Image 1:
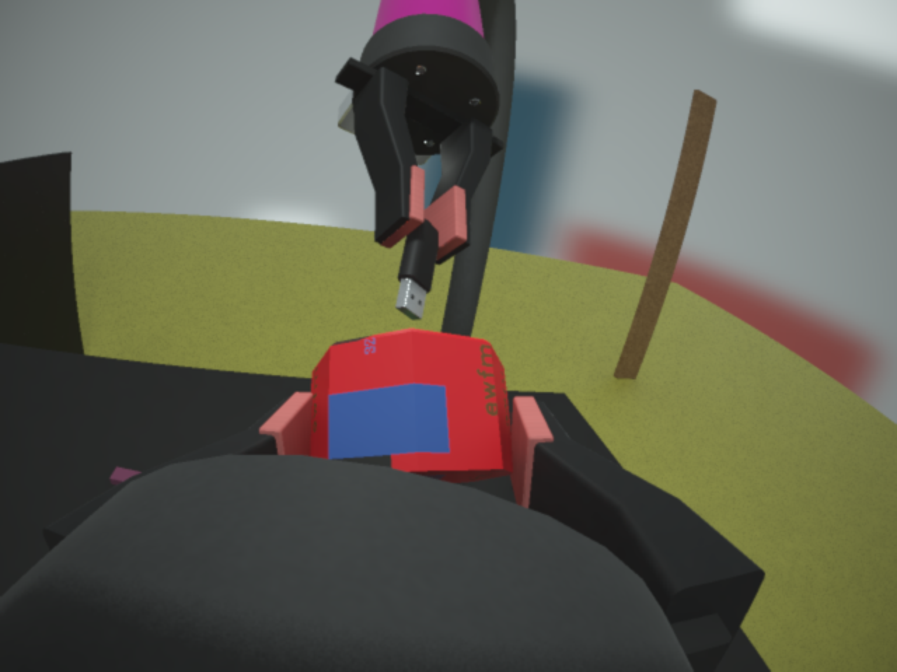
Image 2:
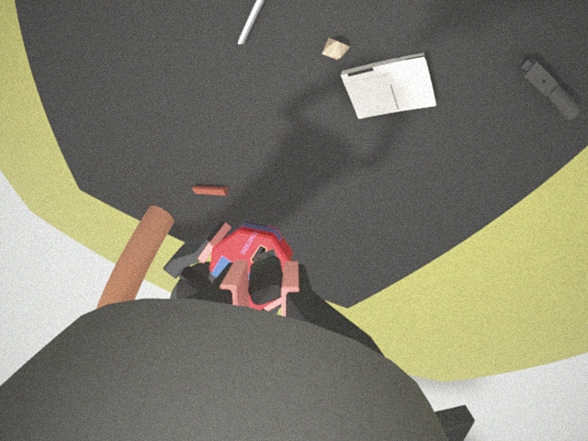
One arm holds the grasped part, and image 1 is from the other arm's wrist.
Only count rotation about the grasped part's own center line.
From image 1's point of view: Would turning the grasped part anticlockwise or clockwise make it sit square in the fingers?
Anticlockwise

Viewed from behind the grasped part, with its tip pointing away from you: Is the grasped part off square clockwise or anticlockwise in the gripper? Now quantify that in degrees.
23° anticlockwise

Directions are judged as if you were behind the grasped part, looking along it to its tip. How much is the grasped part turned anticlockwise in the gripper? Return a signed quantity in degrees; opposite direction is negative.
+23
